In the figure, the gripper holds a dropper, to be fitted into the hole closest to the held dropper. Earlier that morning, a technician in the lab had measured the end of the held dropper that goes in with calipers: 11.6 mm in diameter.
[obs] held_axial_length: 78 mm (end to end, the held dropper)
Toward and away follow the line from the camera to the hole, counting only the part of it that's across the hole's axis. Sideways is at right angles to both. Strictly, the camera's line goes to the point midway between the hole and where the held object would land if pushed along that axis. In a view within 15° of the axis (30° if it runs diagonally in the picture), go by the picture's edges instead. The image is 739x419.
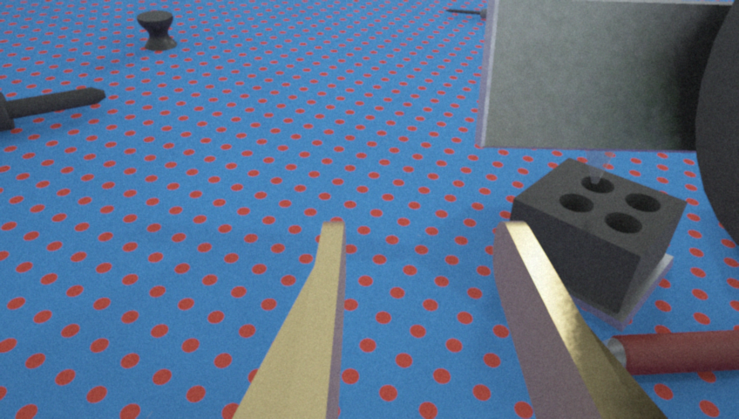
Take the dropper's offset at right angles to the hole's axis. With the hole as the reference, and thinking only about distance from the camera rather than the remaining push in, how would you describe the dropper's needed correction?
Closer to the camera
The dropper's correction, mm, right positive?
-4 mm
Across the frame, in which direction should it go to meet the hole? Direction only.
left
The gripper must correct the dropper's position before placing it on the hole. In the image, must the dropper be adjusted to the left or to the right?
To the left
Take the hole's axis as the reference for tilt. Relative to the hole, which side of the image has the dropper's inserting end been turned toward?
Right
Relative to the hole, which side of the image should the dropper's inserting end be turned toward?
Left
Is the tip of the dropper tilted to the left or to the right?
The tip is tilted to the right.
